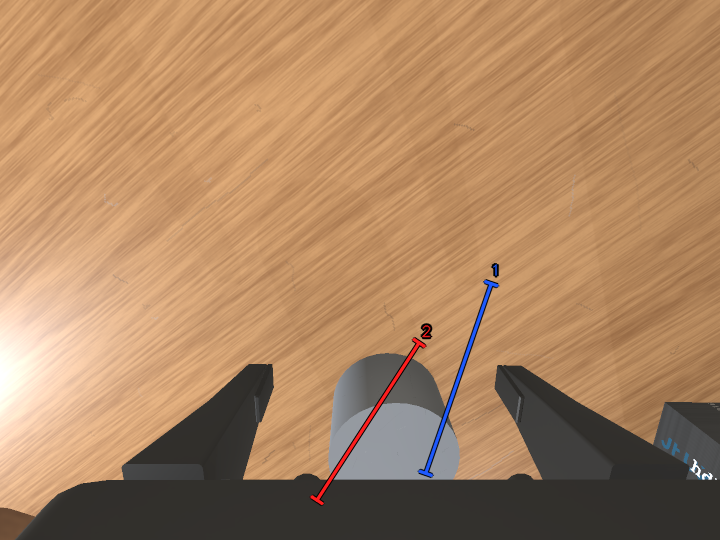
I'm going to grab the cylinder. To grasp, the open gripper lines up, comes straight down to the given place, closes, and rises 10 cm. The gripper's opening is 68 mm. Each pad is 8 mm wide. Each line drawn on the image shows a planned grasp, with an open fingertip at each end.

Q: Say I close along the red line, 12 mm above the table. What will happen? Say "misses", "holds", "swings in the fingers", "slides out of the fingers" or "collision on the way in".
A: holds
